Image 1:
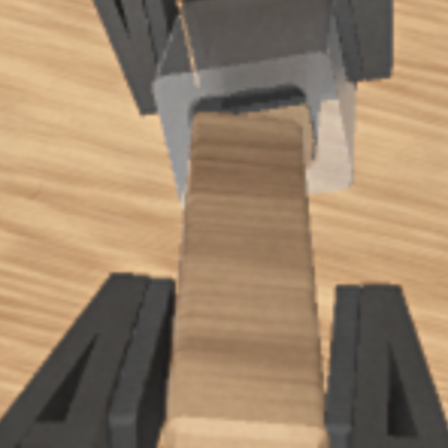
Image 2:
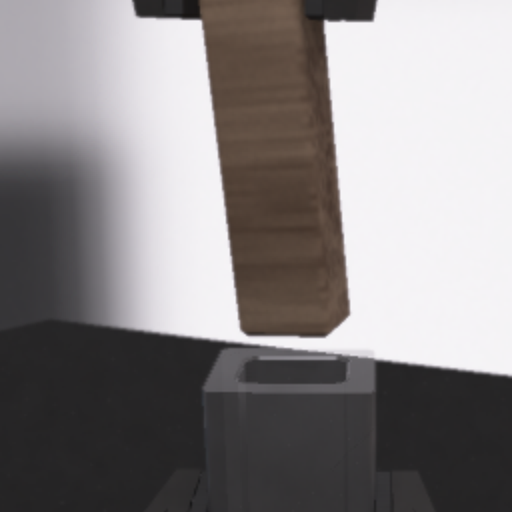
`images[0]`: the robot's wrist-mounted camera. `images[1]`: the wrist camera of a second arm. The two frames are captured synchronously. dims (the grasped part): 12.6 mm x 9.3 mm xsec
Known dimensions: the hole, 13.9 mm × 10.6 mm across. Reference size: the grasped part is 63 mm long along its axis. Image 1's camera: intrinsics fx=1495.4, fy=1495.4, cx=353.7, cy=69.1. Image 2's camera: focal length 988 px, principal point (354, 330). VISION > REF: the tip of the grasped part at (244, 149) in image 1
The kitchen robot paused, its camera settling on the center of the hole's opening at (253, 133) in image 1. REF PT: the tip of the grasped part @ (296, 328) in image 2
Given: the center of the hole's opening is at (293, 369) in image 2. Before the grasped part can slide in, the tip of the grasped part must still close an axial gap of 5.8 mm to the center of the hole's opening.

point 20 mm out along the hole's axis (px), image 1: (239, 210)
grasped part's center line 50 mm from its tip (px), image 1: (243, 388)
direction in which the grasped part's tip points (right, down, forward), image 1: [-0.07, -0.36, 0.93]
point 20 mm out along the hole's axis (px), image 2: (290, 218)
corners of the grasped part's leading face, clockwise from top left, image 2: (246, 336), (269, 319), (345, 320), (325, 337)
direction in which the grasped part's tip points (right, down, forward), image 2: [0.09, 0.95, 0.28]
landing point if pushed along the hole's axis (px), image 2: (297, 370)
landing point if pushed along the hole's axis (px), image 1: (248, 129)
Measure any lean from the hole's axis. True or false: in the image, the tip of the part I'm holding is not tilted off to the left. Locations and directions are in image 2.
True
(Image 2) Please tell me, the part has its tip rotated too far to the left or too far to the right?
Too far to the right.
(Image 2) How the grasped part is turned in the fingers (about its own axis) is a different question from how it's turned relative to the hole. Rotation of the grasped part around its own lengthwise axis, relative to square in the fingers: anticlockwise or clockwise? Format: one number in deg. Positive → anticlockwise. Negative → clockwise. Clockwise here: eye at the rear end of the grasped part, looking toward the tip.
-6
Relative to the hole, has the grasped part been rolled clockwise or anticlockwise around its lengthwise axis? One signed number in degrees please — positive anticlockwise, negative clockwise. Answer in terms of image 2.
-18
